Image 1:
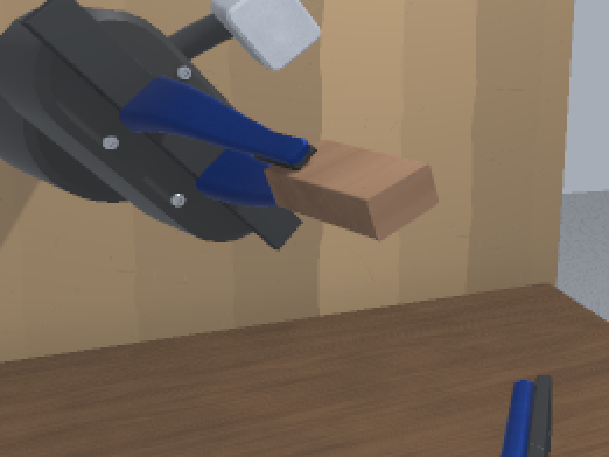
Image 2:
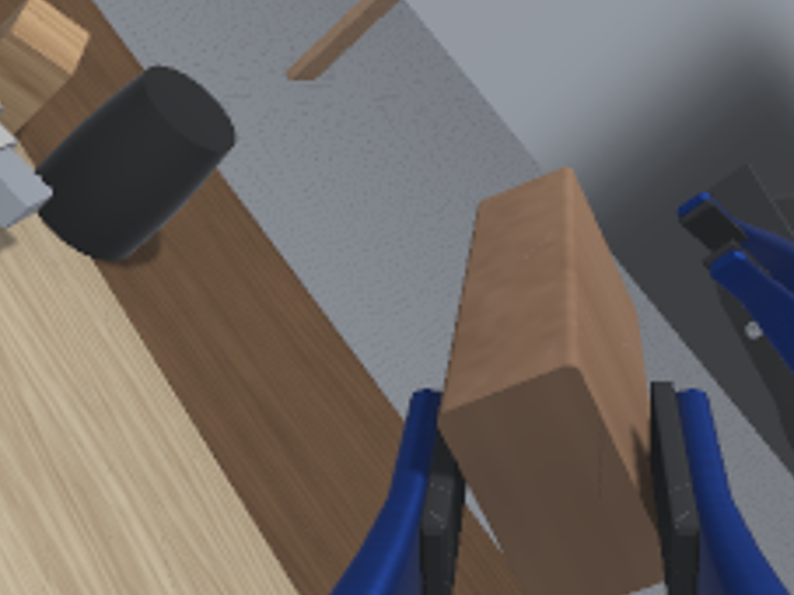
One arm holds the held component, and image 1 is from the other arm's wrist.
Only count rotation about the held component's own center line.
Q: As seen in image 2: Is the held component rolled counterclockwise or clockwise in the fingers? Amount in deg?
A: 23° counterclockwise

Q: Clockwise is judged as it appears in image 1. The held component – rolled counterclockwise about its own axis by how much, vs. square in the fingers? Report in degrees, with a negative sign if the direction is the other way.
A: -23

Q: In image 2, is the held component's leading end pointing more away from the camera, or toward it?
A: away
